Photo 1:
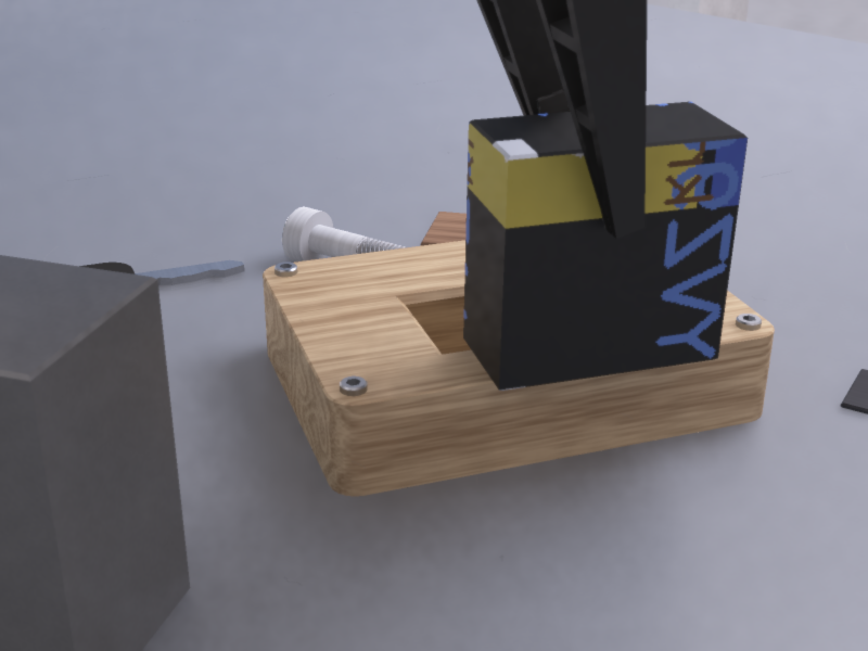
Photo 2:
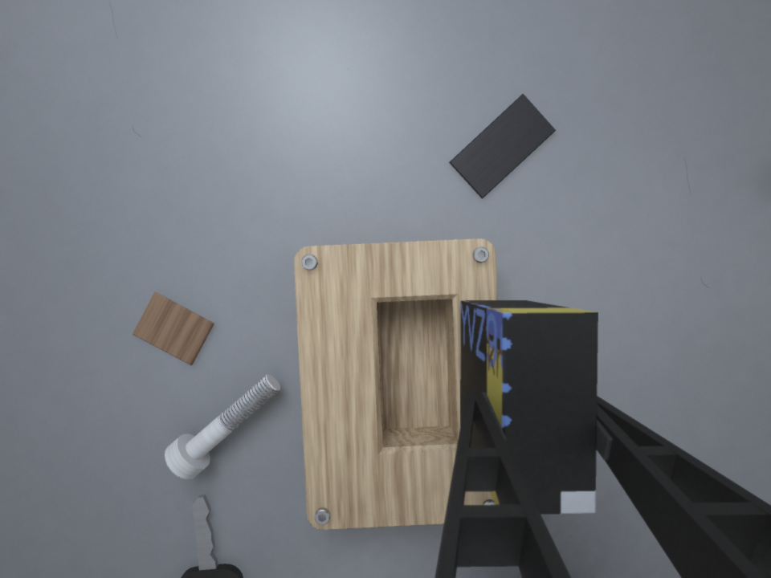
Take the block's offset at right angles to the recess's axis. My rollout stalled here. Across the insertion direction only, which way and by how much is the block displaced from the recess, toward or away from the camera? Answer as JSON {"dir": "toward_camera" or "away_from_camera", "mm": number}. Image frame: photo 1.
{"dir": "toward_camera", "mm": 22}

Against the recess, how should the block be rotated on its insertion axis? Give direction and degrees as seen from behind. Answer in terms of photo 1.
Anticlockwise 2°

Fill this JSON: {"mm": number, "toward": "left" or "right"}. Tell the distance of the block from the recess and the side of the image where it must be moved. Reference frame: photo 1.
{"mm": 12, "toward": "left"}

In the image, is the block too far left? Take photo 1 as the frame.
No

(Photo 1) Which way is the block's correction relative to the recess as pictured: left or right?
Left
